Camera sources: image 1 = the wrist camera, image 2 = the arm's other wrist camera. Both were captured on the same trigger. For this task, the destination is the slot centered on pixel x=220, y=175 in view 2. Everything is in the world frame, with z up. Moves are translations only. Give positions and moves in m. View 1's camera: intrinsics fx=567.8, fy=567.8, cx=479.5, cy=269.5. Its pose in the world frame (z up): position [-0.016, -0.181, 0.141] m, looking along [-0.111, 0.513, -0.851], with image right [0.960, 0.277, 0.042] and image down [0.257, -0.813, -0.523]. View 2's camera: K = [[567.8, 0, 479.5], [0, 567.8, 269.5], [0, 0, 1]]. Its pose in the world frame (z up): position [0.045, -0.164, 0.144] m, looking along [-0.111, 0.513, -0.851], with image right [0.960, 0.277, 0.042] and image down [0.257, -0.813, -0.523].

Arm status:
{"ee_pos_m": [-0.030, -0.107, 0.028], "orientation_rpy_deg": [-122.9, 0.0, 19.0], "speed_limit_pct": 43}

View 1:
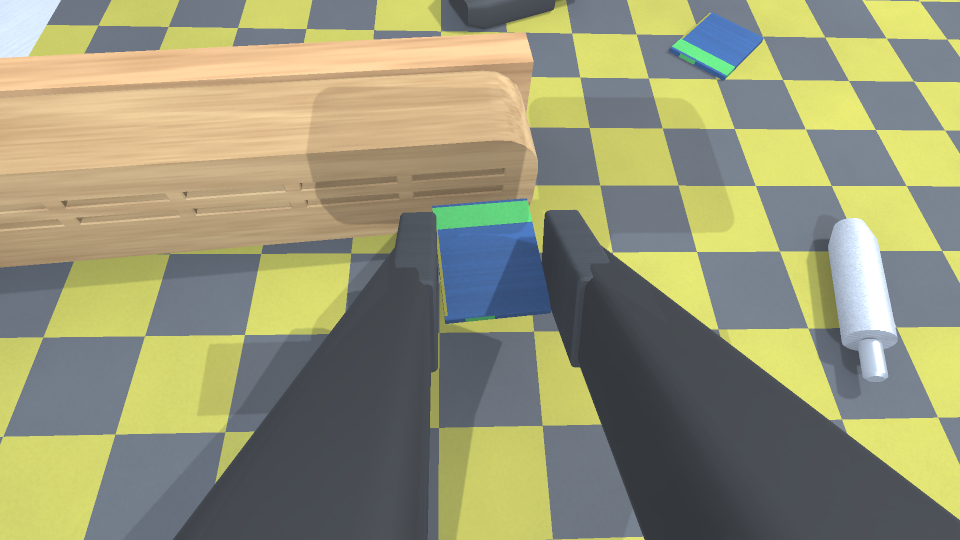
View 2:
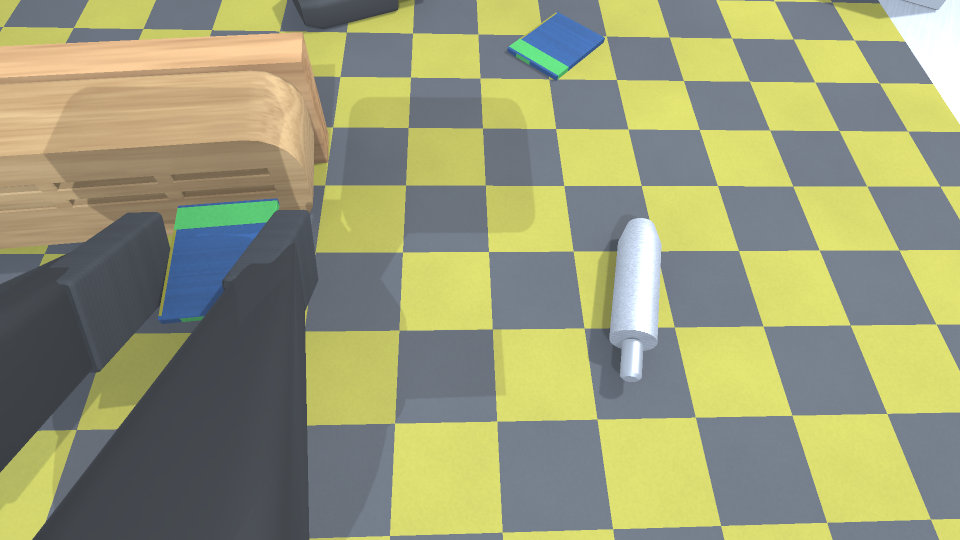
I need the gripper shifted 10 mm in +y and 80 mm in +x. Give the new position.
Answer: [0.050, -0.097, 0.028]

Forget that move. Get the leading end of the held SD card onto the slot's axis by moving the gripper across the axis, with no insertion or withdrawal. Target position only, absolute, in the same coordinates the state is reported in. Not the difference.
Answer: [-0.034, -0.109, 0.026]
